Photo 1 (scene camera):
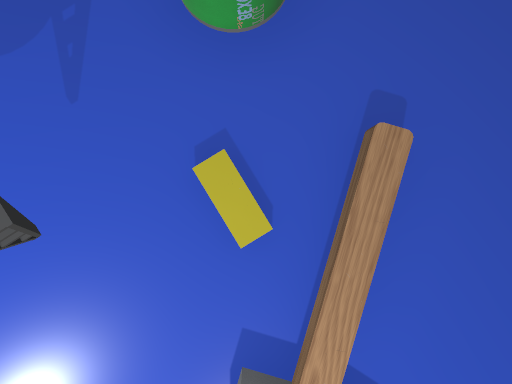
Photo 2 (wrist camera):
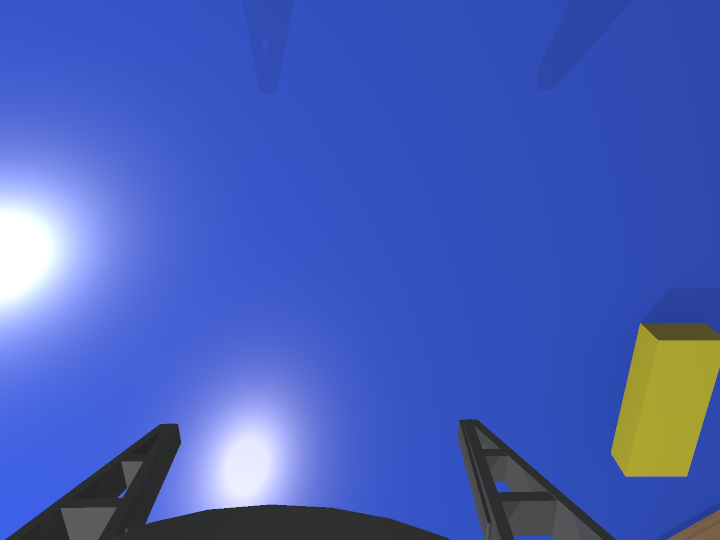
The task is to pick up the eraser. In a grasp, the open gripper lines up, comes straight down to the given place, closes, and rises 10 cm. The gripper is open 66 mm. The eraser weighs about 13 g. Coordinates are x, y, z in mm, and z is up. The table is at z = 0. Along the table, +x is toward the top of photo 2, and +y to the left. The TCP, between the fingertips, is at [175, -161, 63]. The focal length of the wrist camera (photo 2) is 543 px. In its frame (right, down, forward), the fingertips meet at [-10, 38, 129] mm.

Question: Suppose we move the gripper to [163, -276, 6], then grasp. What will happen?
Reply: It's held firmly, and lifts cleanly.

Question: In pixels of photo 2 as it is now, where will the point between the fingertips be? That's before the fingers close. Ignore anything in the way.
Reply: [666, 349]

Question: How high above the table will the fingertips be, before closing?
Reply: 6 mm

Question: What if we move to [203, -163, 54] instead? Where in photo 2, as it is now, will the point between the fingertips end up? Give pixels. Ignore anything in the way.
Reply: [327, 308]

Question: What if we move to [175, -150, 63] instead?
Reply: [272, 431]

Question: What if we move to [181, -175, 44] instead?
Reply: [376, 369]

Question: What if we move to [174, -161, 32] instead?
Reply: [325, 365]
